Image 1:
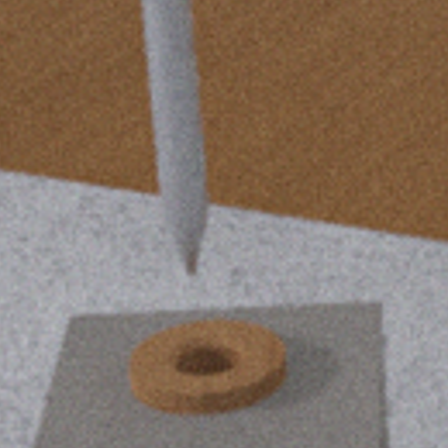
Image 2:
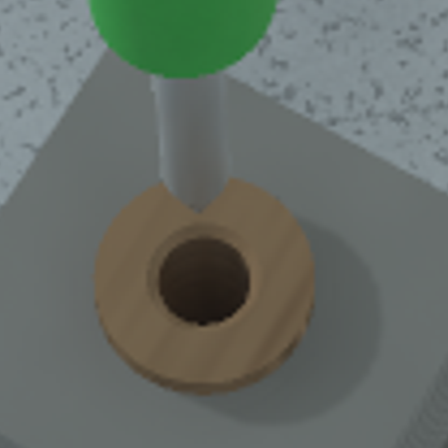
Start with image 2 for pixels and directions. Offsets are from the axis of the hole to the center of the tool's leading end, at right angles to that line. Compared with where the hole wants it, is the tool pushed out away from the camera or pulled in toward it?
Pushed out

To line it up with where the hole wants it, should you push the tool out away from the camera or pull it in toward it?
Pull in
